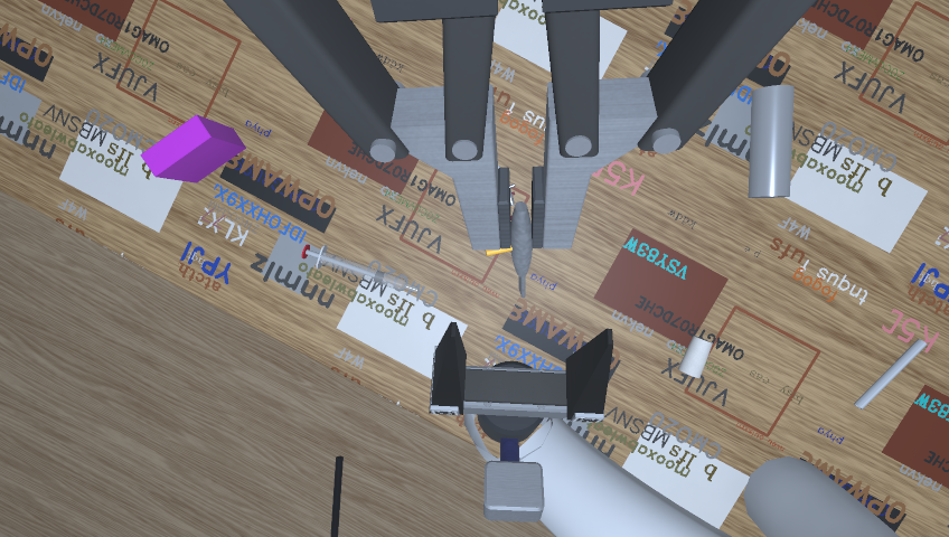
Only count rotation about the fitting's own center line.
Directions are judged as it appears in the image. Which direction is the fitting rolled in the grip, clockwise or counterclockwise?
Counterclockwise
